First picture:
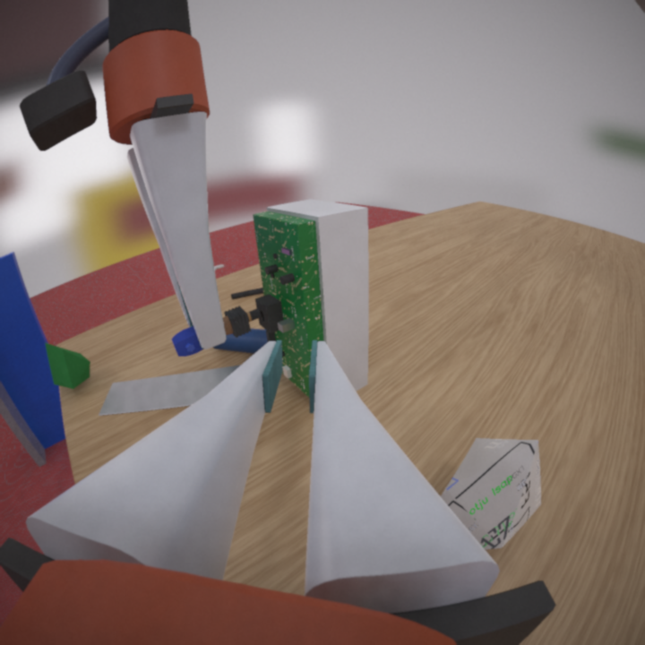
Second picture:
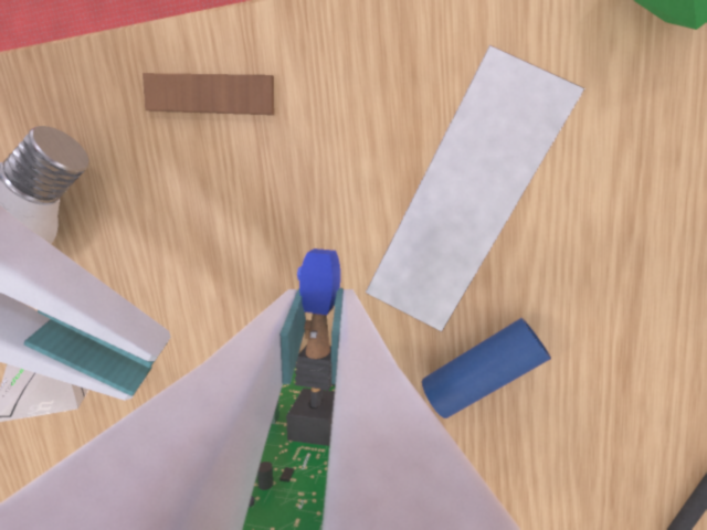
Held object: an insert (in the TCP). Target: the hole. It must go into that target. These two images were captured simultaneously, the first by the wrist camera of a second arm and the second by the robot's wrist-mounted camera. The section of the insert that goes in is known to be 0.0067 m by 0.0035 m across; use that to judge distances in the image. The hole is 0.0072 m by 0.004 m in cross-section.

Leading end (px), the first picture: (258, 312)
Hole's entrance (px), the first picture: (262, 316)
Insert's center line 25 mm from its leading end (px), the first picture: (221, 328)
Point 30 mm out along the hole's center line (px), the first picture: (218, 333)
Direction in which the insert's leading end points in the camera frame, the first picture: [0.82, -0.37, 0.44]
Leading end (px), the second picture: (316, 403)
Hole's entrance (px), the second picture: (314, 402)
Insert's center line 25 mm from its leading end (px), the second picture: (318, 337)
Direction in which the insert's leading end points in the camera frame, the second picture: [-0.05, 0.98, 0.21]
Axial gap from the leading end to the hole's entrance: 1 mm
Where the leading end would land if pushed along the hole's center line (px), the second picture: (316, 406)
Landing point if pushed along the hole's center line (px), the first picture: (260, 312)

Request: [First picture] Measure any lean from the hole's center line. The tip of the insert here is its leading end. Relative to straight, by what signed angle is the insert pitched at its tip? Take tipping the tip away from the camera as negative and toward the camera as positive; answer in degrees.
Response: +3.6°

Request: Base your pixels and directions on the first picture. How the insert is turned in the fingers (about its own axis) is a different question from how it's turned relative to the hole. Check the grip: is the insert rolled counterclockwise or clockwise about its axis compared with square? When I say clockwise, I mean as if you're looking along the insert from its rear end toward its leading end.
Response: Clockwise

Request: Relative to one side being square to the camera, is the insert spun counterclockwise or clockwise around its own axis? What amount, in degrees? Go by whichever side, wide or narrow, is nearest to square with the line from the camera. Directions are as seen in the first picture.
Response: Can't tell exactly from this view: somewhere between 50.0 deg clockwise and 7.0 deg clockwise. A closer look or another angle would help.
